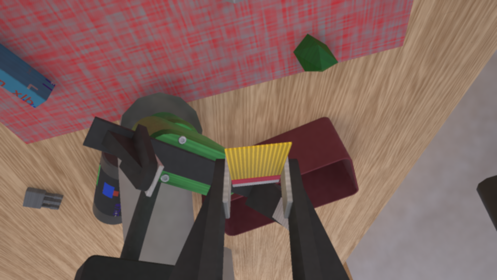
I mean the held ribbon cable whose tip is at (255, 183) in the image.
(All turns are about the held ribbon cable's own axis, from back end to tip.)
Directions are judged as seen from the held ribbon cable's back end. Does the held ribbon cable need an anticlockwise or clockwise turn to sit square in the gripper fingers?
Clockwise

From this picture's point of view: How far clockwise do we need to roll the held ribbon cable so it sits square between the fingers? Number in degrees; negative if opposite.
6

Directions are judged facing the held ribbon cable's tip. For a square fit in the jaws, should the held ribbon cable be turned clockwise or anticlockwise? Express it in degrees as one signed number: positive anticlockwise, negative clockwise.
6

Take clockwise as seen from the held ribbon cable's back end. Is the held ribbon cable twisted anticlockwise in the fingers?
Yes
